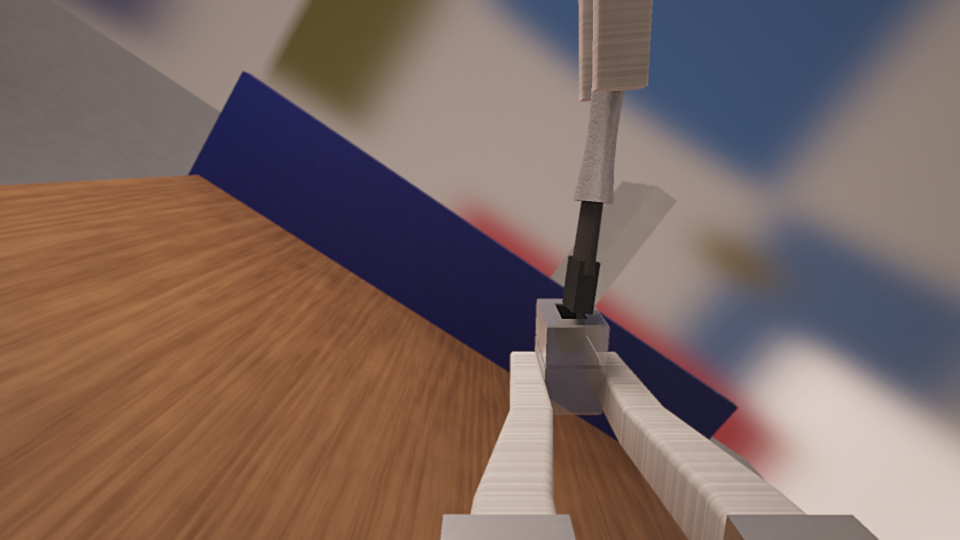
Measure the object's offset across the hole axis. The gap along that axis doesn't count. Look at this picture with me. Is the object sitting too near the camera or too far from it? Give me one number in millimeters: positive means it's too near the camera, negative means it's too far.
+4.5 mm

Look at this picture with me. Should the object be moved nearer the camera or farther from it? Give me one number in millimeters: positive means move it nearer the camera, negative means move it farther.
-4.5 mm

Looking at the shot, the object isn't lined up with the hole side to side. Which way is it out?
Right

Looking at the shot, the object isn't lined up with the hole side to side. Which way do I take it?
Left

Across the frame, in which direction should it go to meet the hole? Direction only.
left

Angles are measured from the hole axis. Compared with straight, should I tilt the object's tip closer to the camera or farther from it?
Farther from the camera.

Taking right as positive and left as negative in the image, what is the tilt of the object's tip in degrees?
-5°
